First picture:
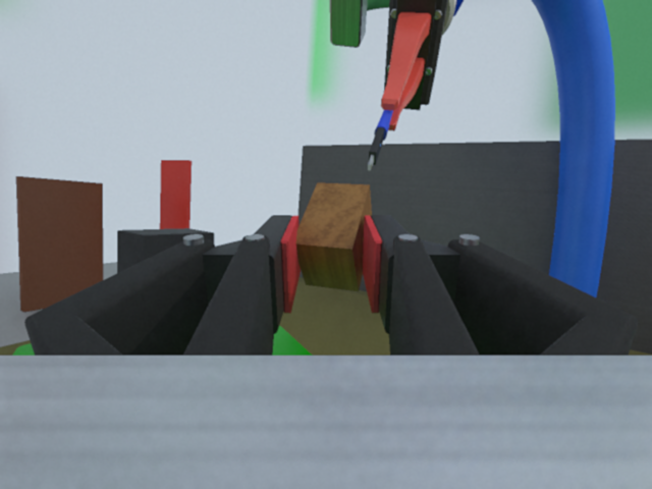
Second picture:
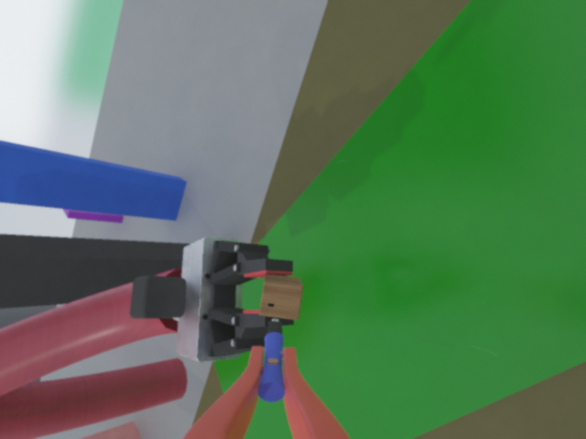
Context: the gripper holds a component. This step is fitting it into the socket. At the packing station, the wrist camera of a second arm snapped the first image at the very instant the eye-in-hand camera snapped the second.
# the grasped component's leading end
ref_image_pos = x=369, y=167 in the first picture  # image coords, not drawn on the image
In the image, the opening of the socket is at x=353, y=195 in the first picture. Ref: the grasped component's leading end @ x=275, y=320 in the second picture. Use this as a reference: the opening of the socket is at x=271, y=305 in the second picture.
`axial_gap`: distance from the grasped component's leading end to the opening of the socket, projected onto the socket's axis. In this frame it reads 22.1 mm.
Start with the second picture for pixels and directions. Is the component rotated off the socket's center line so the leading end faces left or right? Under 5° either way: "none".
none
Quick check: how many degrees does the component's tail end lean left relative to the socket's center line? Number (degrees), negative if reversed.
2
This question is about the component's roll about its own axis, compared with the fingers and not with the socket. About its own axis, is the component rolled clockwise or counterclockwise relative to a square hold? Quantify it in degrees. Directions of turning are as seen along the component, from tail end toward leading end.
Can't tell exactly from this view: somewhere between 7° clockwise and 28° counterclockwise. A closer look or another angle would help.
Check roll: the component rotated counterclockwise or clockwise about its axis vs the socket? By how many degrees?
Can't tell exactly from this view: somewhere between 25° clockwise and 10° counterclockwise. I'd look again from closer, or from another side.
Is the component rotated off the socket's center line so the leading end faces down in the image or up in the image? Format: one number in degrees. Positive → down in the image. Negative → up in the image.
-2
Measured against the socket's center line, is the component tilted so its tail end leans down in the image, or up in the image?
down
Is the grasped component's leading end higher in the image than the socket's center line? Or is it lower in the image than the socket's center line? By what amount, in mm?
2.6 mm lower
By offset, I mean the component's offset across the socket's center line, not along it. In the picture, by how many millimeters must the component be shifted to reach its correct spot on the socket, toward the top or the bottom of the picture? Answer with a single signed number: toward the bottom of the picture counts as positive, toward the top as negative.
-2.6 mm
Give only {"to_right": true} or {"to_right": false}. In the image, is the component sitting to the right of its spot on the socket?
{"to_right": true}
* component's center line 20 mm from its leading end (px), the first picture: x=378, y=141
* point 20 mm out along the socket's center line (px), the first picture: x=362, y=165
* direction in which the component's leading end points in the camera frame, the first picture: [-0.27, 0.75, -0.60]
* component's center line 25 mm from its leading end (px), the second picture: x=274, y=338
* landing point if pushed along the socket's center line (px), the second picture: x=275, y=309
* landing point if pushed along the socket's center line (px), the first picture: x=359, y=201
